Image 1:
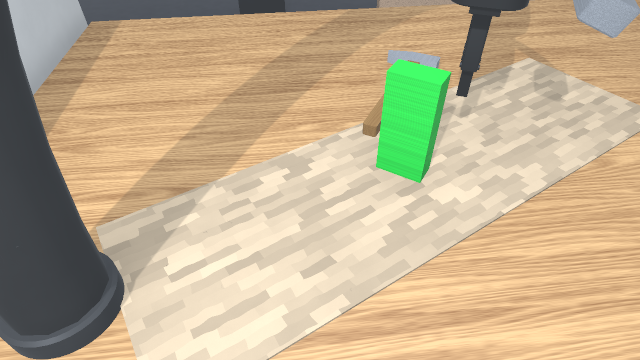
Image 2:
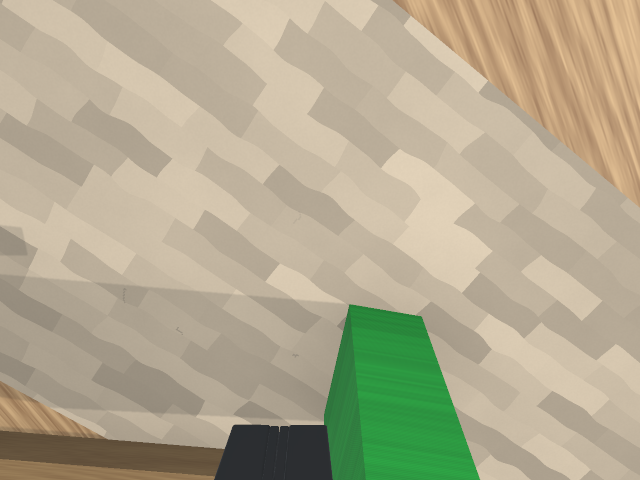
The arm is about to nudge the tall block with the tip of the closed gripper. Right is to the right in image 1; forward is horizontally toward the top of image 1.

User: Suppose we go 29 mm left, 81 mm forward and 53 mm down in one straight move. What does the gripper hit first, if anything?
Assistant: Nothing
